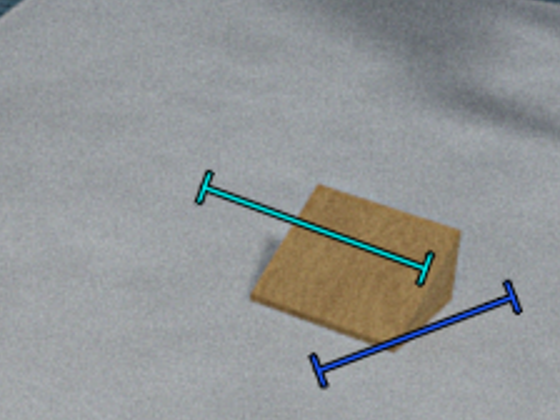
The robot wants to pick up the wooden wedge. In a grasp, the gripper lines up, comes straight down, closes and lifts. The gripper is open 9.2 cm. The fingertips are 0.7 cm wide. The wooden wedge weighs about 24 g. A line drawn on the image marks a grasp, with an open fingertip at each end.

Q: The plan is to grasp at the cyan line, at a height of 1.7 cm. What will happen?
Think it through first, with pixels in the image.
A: Open fingertips: (204, 187) and (425, 268)
Way in: a finger hits the wooden wedge at (432, 249).
Answer: A finger hits the wooden wedge on the way in.
